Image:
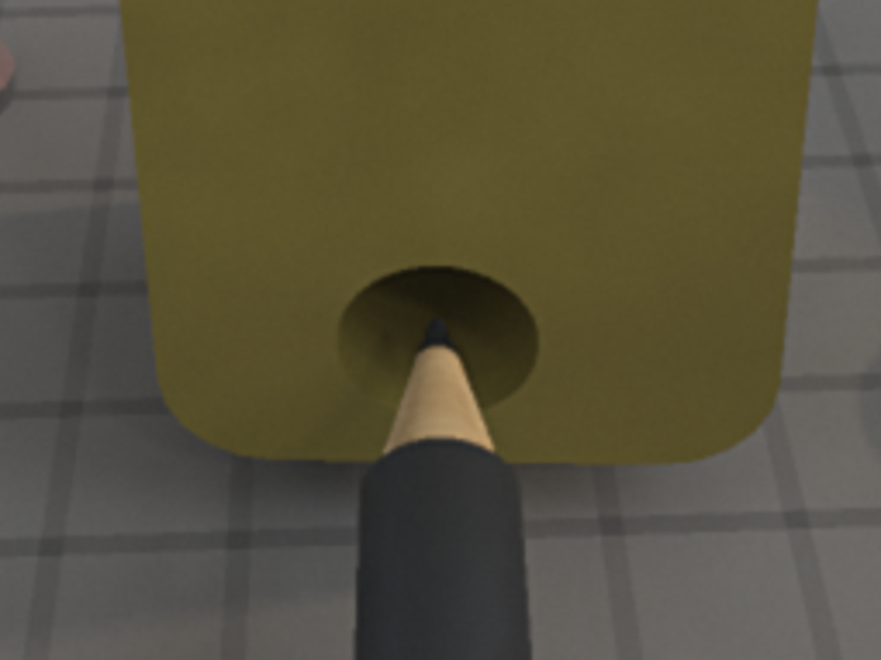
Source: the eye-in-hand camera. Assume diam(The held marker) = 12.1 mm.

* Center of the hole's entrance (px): (437, 343)
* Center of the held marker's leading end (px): (436, 324)
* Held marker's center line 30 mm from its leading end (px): (441, 597)
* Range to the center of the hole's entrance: 18.4 cm
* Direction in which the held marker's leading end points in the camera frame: [0.00, -0.43, 0.90]

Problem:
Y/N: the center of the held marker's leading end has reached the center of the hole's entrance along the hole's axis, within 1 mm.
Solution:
Yes
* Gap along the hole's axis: 0.2 mm
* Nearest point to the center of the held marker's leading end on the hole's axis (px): (437, 344)
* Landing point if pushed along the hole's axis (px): (436, 322)

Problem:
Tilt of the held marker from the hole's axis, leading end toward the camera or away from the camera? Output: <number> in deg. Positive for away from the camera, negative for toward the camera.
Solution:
+5

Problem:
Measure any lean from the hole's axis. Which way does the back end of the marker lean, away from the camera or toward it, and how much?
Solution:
Toward the camera, 5 degrees.

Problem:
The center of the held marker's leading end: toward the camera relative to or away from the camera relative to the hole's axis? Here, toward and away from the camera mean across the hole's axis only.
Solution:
Toward

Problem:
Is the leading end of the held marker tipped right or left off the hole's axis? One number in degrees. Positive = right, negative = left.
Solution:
-2

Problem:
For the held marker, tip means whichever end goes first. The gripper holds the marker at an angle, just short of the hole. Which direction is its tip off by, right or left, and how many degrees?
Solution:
Left, 2 degrees
